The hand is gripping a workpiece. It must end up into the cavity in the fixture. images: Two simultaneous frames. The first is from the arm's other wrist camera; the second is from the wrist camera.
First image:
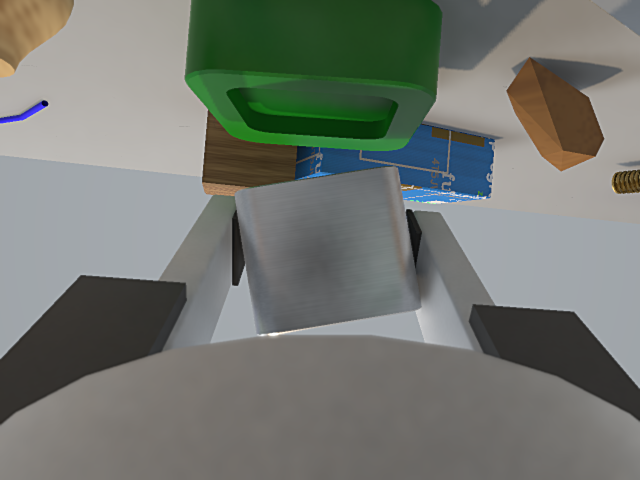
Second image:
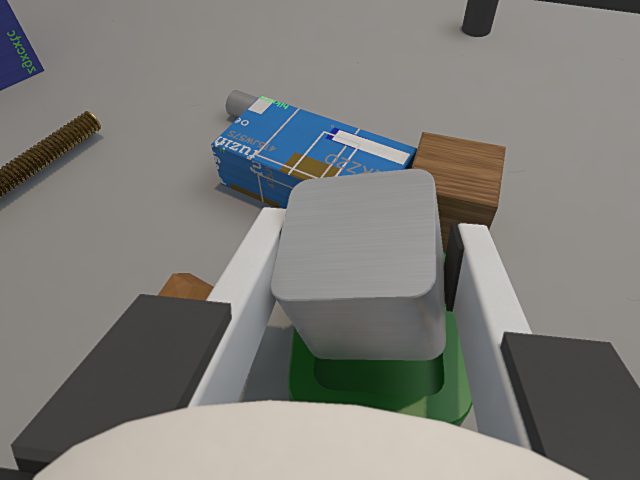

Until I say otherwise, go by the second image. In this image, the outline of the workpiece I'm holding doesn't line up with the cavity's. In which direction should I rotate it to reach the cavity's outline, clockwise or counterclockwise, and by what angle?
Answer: Counterclockwise, 3.1°.
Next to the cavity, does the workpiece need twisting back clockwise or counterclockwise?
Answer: counterclockwise
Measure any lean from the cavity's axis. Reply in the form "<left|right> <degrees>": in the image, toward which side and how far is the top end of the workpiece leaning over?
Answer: left 13.5
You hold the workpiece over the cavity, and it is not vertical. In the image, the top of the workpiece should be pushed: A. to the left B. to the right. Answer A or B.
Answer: B
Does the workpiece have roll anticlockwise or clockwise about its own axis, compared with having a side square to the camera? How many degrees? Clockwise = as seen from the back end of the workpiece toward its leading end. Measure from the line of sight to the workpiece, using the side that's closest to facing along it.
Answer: Clockwise, 19.7 degrees
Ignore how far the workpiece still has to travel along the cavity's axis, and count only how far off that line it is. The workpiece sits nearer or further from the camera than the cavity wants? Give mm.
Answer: Further, 1 mm.
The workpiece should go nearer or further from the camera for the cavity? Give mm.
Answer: Nearer, 1 mm.
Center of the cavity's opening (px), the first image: [314, 117]
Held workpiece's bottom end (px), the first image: [315, 189]
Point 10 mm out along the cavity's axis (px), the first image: [311, 153]
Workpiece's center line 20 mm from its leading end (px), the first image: [326, 259]
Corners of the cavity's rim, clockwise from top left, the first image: [220, 85], [402, 98], [383, 140], [251, 131]
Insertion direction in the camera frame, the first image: [0.08, -1.00, 0.03]
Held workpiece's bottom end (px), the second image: [377, 298]
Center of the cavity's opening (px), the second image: [378, 332]
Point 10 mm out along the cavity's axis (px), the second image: [380, 318]
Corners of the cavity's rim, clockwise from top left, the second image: [321, 277], [437, 283], [446, 397], [311, 388]
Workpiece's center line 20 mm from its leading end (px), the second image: [365, 263]
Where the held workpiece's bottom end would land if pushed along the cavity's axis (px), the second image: [373, 327]
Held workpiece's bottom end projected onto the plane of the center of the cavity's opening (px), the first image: [320, 119]
